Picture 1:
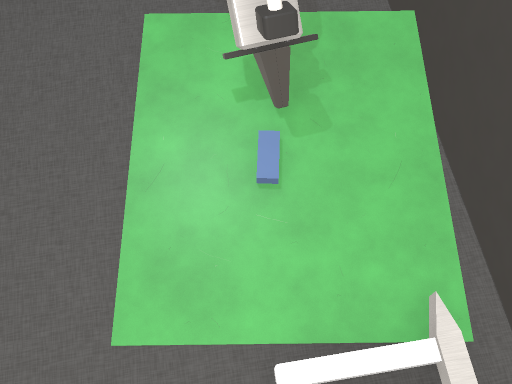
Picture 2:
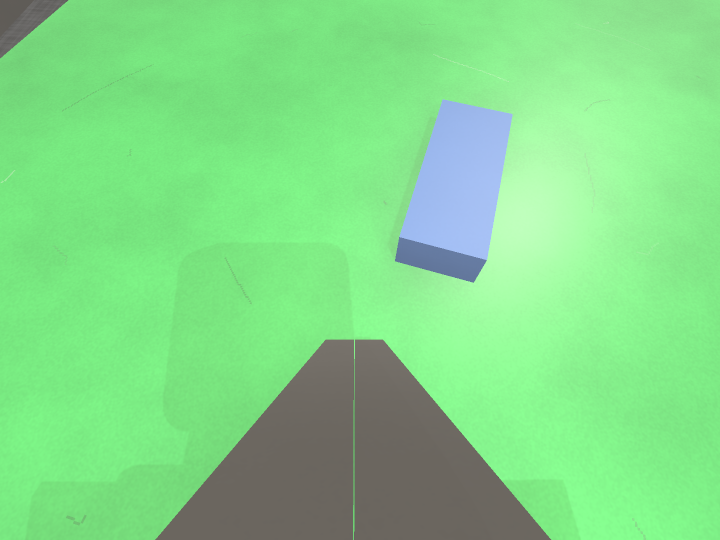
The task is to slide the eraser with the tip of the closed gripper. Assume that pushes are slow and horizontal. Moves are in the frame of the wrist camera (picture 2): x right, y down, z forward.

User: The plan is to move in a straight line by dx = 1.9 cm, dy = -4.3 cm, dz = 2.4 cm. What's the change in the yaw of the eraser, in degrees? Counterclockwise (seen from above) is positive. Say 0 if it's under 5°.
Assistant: -7
